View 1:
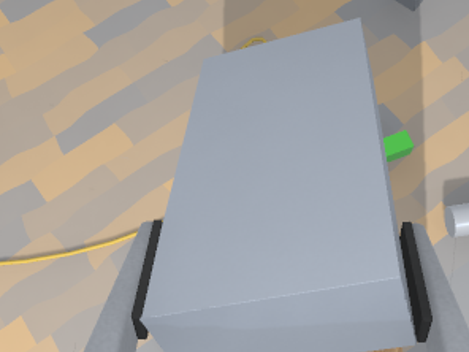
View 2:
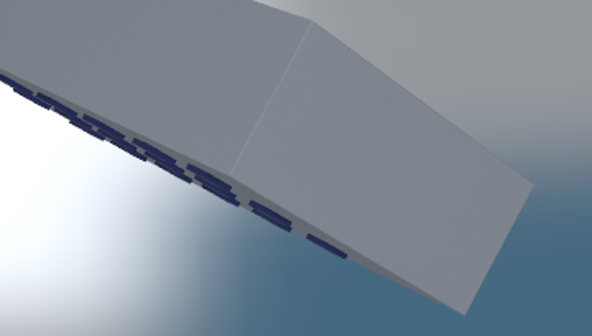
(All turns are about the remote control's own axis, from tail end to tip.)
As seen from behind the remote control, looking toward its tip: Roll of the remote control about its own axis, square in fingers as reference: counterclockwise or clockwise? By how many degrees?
17° counterclockwise
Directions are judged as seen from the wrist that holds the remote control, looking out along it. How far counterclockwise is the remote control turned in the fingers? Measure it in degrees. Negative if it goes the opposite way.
17
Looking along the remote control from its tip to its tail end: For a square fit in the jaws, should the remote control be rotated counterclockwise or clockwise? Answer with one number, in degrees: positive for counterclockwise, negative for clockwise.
17
